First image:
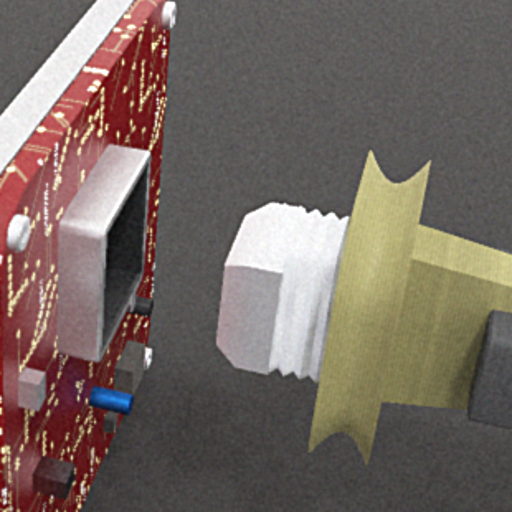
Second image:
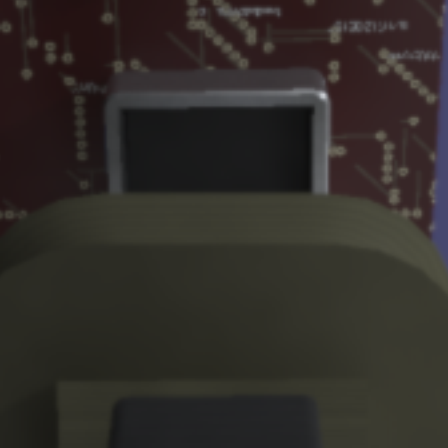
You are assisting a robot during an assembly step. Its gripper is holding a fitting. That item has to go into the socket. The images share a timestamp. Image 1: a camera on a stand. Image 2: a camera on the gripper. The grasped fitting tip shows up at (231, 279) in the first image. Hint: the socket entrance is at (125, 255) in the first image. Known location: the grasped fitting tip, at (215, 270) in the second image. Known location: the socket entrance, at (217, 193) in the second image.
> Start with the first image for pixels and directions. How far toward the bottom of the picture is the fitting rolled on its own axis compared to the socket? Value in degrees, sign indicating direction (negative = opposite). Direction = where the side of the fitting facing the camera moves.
-1
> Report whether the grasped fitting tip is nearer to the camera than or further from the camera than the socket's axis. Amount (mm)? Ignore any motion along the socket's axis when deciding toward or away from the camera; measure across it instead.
further, 0.2 mm
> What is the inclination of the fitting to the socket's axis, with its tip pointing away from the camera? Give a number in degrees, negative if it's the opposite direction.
0
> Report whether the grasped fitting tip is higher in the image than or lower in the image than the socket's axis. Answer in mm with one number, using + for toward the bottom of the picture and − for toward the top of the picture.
0.2
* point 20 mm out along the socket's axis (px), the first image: (235, 278)
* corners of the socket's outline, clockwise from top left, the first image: (147, 166), (140, 273), (102, 347), (107, 235)
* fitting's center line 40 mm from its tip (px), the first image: (469, 329)
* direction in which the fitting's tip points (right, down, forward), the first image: [-0.94, -0.19, 0.29]
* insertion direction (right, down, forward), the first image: [-0.94, -0.19, 0.29]
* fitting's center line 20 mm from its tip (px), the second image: (214, 373)
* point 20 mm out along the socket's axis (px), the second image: (217, 274)
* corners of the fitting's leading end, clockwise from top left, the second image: (143, 208), (287, 208), (283, 330), (145, 331)
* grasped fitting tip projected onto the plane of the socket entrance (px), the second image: (215, 194)
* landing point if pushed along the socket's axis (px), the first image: (125, 257)
